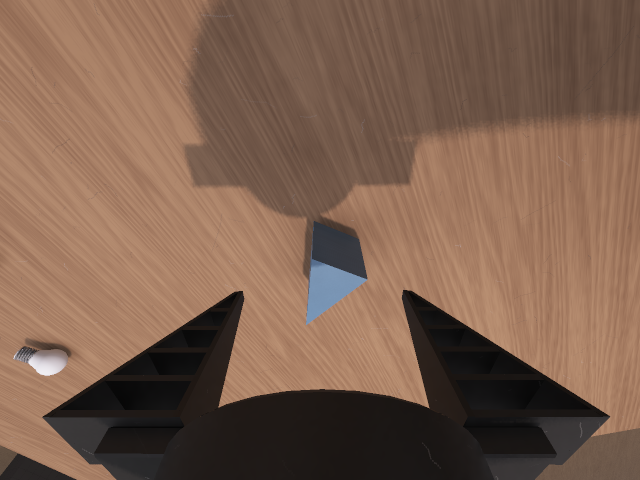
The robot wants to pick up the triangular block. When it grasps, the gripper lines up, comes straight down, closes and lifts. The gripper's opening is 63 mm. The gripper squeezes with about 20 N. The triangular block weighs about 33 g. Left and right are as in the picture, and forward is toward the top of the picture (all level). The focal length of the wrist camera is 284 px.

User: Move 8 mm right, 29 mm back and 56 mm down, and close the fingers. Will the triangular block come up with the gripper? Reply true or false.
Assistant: true

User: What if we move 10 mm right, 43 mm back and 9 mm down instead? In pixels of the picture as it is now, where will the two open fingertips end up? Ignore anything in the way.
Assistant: (279, 345) and (405, 345)

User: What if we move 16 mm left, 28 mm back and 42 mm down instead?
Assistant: (239, 281) and (349, 280)
